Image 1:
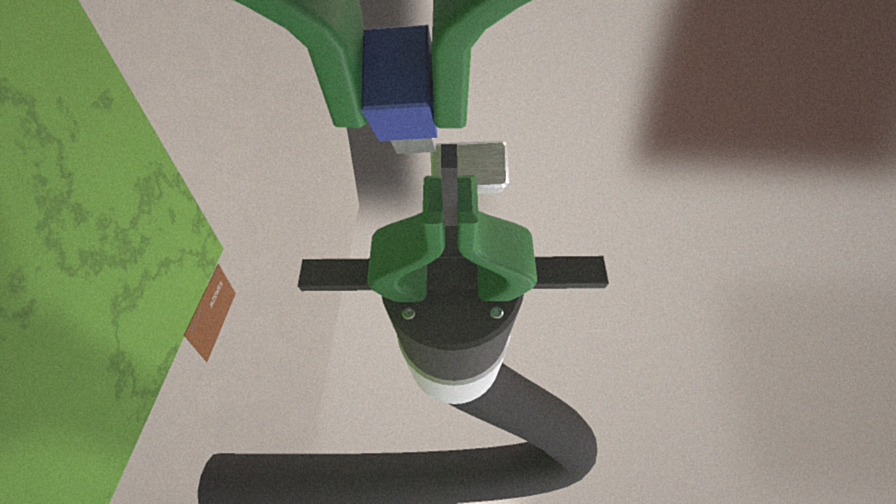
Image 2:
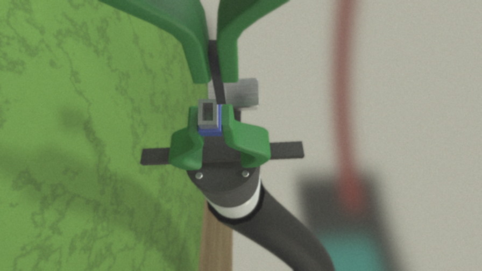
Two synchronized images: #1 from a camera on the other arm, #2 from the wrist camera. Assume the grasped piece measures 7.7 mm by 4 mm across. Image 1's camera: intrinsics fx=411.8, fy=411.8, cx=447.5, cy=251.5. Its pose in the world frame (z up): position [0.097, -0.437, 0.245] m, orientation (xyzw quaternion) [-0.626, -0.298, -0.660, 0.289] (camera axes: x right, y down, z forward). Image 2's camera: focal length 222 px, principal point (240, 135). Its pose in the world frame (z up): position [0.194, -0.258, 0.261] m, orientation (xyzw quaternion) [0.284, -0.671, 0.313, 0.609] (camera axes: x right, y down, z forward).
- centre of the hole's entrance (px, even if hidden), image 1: (416, 127)
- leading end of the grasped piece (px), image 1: (449, 155)
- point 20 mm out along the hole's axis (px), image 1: (427, 159)
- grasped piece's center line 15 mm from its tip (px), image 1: (450, 192)
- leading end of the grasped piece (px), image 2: (221, 97)
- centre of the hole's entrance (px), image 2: (207, 111)
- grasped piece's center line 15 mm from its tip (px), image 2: (217, 72)
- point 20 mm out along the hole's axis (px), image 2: (202, 97)
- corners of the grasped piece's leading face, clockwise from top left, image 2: (217, 90), (226, 90), (226, 104), (216, 104)
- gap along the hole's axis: 8 mm
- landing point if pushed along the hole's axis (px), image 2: (222, 102)
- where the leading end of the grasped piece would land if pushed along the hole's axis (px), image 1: (446, 143)

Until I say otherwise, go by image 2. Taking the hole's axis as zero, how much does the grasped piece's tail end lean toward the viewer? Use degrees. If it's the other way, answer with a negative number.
-20

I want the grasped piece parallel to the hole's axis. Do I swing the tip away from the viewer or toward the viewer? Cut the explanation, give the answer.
away

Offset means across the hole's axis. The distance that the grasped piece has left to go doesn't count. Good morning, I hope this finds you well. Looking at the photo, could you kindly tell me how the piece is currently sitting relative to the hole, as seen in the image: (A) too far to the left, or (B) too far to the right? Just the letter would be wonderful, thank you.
B

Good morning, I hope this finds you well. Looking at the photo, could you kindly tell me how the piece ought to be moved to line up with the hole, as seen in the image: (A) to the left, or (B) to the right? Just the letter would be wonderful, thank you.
A

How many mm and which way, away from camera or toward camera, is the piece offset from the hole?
3 mm away from the camera.

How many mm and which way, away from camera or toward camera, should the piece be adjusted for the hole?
3 mm toward the camera.
